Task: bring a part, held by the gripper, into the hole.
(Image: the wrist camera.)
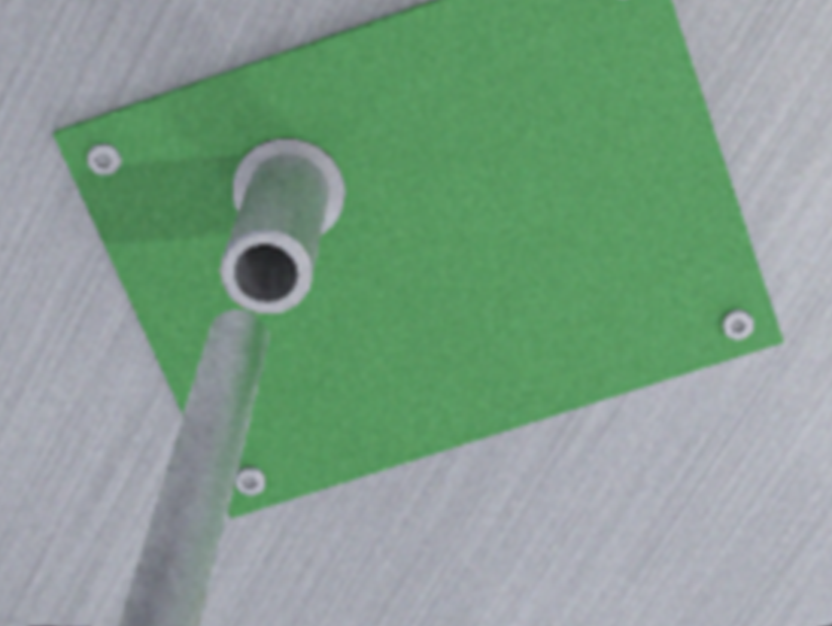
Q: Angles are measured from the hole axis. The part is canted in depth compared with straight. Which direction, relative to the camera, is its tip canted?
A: Toward the camera
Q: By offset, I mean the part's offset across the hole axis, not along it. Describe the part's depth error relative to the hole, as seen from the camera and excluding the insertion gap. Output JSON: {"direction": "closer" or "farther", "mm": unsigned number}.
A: {"direction": "farther", "mm": 0.8}
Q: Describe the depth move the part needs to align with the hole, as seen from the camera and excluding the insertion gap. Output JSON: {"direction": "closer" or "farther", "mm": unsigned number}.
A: {"direction": "closer", "mm": 0.8}
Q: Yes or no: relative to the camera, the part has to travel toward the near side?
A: Yes
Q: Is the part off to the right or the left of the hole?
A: It's off to the left.
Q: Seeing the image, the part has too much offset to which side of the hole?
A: The left
